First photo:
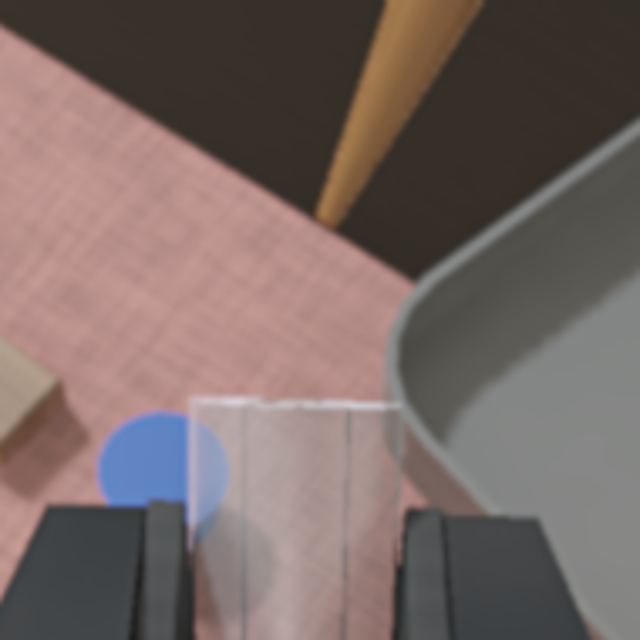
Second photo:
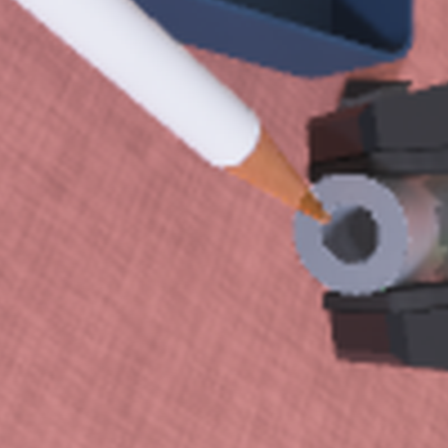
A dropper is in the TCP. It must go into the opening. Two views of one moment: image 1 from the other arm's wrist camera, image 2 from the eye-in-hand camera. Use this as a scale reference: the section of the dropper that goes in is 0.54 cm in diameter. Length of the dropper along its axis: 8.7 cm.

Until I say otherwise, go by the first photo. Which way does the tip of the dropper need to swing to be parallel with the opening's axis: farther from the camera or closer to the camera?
farther

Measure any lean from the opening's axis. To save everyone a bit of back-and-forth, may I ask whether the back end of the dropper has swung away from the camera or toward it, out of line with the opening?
Away

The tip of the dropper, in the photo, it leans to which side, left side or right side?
left

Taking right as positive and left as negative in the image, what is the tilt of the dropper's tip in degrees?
-25°

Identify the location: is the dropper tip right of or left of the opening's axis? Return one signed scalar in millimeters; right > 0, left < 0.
1

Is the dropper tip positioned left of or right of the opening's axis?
right

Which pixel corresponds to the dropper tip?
(326, 222)

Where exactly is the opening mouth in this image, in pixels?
(297, 403)

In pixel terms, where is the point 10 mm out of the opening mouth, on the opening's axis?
(299, 214)

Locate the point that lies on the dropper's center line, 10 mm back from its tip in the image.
(404, 60)

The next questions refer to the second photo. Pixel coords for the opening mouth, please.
(350, 233)

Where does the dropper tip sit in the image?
(326, 219)

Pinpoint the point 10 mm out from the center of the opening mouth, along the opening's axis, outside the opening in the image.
(331, 234)

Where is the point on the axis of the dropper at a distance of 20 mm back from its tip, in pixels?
(221, 128)

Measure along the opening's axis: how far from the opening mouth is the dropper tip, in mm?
10 mm

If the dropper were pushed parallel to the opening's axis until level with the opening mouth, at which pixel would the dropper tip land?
(344, 219)

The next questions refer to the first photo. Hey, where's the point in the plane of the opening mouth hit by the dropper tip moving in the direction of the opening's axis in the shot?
(322, 404)
